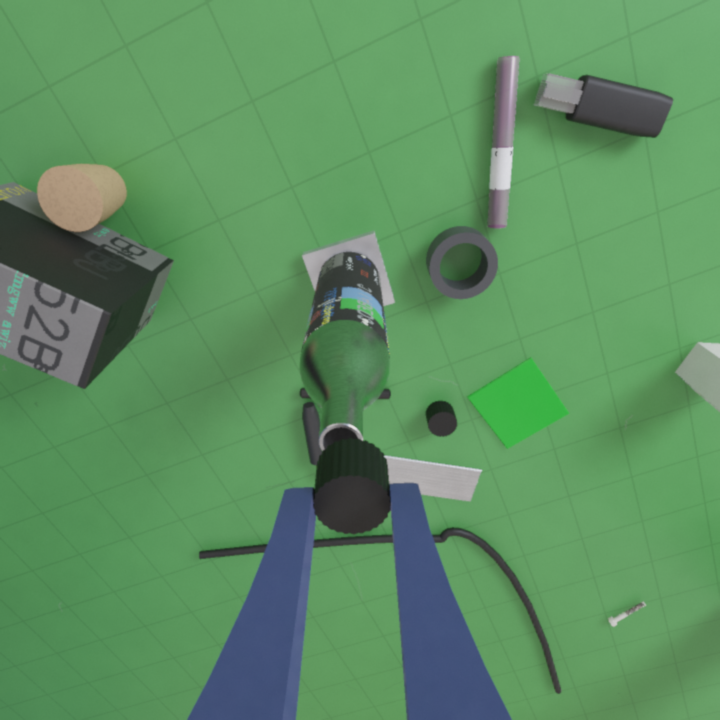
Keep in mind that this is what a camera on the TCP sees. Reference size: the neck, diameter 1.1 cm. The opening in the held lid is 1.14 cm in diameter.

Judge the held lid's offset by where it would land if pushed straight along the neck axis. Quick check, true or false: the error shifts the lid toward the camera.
True

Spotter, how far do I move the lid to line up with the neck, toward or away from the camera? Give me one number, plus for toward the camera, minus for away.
-2.7 mm

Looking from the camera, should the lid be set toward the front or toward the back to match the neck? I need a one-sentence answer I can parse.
It should be set toward the back.

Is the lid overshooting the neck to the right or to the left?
right

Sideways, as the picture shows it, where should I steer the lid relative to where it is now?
Further left
